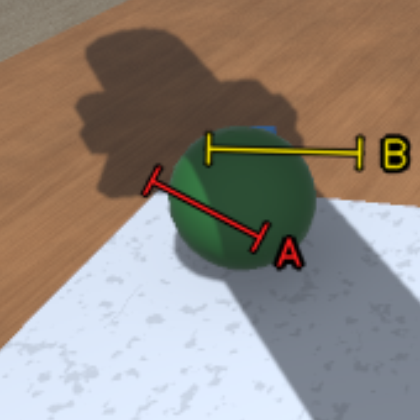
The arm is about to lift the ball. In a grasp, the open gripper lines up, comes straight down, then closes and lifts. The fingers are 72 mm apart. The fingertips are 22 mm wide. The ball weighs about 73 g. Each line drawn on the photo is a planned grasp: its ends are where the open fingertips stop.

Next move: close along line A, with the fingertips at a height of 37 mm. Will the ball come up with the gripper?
Yes.
